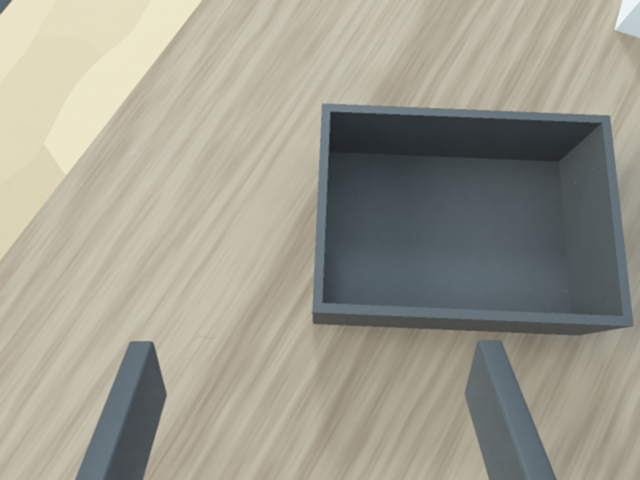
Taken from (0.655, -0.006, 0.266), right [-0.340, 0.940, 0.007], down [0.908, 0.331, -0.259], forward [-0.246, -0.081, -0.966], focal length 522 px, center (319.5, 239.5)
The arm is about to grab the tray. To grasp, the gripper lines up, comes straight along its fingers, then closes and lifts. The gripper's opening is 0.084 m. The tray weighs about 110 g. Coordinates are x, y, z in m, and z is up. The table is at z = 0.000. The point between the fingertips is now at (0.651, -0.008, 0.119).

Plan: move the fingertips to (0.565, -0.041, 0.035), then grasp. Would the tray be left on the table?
No.

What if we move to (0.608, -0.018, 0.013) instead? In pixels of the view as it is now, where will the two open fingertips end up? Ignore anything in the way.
(241, 279) and (412, 279)

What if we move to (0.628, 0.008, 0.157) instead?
(225, 281) and (623, 280)

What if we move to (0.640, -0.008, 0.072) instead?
(212, 339) and (441, 338)

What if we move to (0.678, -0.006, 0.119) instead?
(125, 469) and (448, 467)

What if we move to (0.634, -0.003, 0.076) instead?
(227, 329) and (461, 328)

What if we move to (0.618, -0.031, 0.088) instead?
(165, 255) and (405, 254)

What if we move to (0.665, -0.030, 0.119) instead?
(65, 389) and (377, 387)

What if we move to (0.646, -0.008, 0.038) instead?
(221, 360) and (418, 359)
